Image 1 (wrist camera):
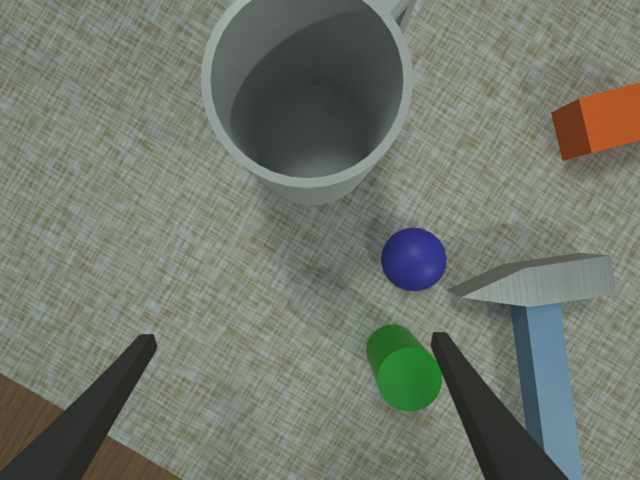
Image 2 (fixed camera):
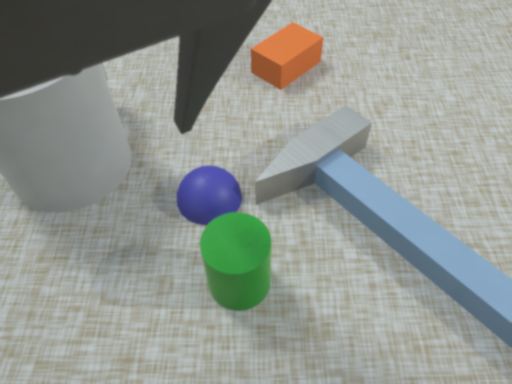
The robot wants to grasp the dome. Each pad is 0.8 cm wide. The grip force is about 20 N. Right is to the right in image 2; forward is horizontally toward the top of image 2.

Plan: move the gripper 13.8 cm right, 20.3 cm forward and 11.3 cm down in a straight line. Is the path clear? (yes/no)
no
